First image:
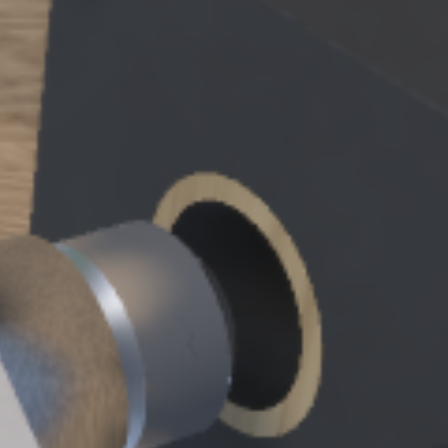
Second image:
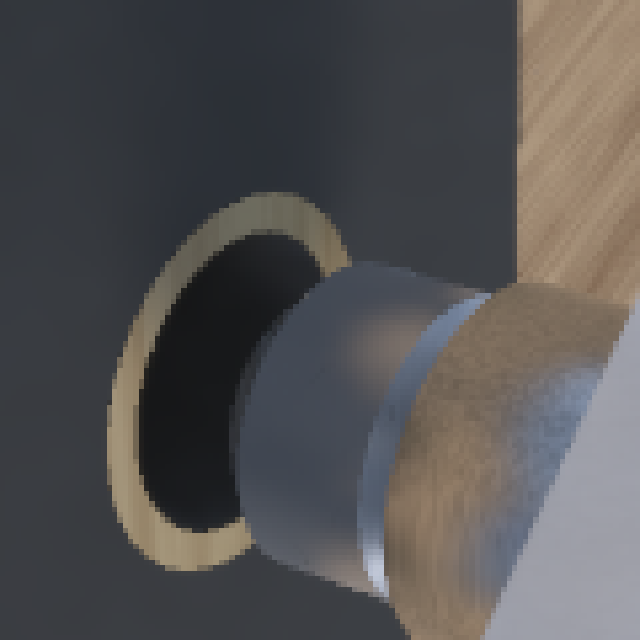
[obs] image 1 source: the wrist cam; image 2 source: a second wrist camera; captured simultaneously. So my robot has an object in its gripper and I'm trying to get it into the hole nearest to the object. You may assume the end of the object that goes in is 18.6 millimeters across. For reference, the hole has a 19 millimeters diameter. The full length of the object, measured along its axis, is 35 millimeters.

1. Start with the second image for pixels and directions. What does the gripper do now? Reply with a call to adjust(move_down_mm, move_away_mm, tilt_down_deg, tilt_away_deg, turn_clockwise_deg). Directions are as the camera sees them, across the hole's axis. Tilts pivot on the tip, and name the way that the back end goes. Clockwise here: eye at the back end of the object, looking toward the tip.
adjust(0.0, 0.0, 0, 0, 0)
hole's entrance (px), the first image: [230, 305]
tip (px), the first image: [187, 318]
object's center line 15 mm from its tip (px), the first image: [41, 365]
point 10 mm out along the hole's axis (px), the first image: [136, 335]
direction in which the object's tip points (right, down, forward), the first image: [0.88, -0.21, 0.43]
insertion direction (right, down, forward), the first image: [0.88, -0.21, 0.43]
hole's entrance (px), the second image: [238, 381]
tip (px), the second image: [299, 401]
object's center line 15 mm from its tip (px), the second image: [508, 468]
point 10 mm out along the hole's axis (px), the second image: [372, 424]
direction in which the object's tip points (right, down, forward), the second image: [-0.88, -0.21, 0.43]
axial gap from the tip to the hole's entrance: 4.6 mm
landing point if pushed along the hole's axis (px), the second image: [238, 382]
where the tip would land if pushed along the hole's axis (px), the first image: [230, 304]
